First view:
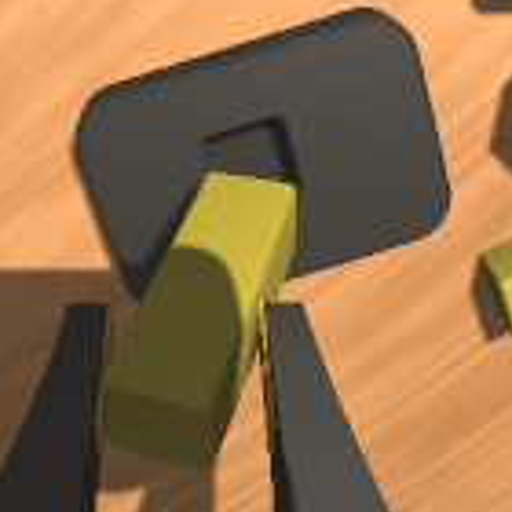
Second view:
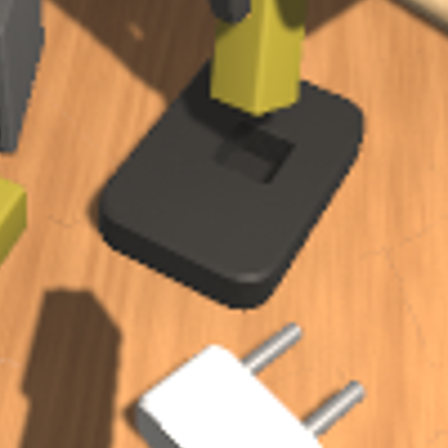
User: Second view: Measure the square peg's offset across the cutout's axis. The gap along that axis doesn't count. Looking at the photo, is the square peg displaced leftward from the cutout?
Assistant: Yes
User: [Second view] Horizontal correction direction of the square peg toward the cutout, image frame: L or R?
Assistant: R
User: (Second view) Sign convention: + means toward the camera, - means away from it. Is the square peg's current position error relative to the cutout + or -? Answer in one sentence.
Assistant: The error is -.
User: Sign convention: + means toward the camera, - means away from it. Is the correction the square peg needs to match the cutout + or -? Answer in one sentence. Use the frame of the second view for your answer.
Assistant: The correction is +.
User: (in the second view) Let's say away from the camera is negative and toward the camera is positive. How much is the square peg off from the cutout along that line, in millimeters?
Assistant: -3 mm
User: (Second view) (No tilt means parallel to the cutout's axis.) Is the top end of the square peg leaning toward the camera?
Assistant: No
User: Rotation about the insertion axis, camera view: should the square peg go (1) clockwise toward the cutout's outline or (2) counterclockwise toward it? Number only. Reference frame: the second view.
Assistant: 2
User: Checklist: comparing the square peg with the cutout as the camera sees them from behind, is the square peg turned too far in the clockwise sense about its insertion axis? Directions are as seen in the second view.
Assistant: Yes
